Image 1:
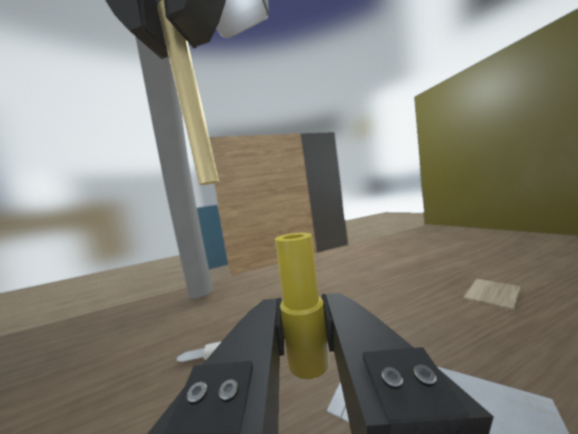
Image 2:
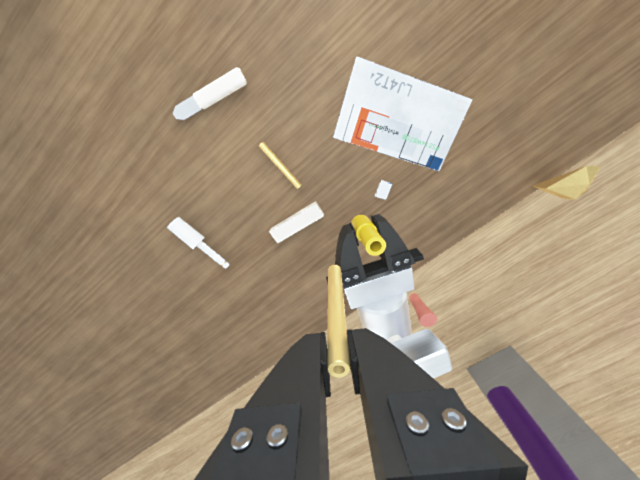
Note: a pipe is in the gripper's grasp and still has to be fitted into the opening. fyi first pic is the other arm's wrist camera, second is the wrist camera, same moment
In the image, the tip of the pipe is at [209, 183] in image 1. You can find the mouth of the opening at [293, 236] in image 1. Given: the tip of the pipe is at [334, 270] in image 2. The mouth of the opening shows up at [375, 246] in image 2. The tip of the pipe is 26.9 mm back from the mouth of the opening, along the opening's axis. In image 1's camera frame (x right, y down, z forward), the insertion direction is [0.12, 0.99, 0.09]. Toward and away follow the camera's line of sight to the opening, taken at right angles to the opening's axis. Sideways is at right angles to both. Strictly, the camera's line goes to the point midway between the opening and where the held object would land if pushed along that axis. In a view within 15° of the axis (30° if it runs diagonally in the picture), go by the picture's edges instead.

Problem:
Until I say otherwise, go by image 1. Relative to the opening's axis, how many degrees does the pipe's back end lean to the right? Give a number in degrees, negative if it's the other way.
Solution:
-4.4

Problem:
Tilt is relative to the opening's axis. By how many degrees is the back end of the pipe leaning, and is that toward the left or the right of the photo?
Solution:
4.4°, toward the left.

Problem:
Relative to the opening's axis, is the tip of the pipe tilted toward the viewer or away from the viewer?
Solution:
toward

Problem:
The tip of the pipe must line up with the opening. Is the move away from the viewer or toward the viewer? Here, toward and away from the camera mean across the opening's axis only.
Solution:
toward

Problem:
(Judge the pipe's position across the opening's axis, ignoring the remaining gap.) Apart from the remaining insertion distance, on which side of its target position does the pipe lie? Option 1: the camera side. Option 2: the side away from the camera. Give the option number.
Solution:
2
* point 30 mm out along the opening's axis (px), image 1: [284, 164]
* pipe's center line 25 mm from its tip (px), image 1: [195, 125]
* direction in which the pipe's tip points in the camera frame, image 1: [0.20, 0.98, 0.07]
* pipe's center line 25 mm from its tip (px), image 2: [335, 293]
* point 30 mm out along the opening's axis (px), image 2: [388, 264]
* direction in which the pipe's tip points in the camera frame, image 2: [0.03, -0.38, 0.93]
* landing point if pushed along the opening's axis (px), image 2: [330, 253]
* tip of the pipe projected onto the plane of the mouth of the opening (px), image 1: [218, 243]

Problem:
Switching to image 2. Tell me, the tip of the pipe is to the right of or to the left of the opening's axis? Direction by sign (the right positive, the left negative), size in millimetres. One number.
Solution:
-33

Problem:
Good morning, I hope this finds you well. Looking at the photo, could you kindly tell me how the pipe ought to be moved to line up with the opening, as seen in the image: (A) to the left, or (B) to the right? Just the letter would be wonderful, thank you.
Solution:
B
